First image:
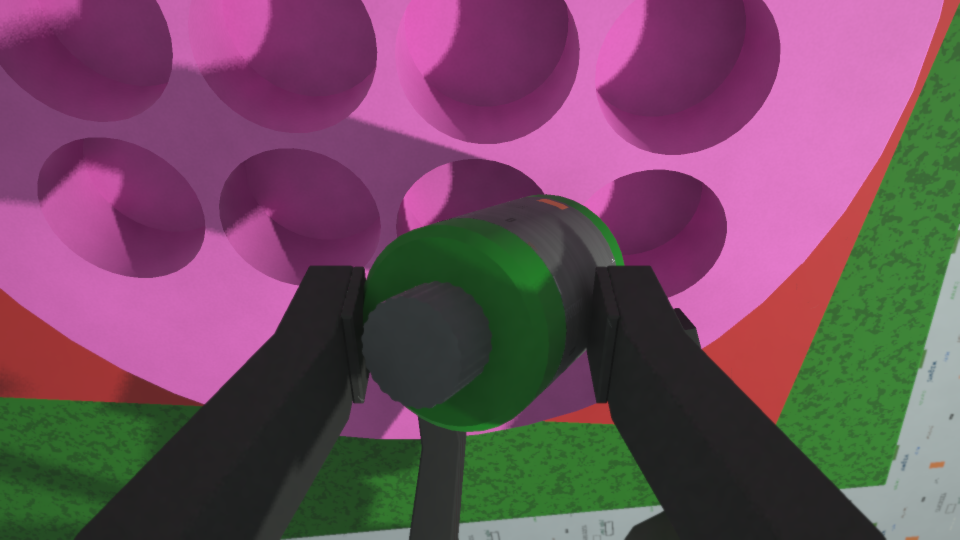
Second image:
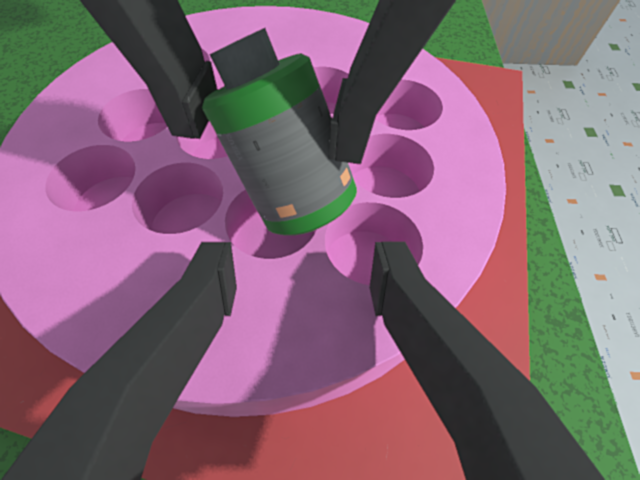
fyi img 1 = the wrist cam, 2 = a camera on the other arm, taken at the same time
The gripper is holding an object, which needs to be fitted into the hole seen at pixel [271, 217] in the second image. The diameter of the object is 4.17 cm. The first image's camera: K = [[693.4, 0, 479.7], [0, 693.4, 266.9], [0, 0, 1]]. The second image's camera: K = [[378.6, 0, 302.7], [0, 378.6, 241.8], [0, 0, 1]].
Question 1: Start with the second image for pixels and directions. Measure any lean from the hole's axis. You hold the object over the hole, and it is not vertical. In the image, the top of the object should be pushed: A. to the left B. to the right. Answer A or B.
B

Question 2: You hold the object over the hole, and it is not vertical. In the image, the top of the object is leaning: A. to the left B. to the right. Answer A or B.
A

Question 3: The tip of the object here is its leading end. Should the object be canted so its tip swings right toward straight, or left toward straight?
Left

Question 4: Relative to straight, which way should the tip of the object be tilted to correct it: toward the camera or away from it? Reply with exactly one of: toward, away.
away

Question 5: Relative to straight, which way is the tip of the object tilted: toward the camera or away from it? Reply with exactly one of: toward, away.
toward

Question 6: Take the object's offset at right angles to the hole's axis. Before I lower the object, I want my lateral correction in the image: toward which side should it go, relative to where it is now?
The left.

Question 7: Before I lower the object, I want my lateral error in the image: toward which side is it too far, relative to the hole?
The right.

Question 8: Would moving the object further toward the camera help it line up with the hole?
No
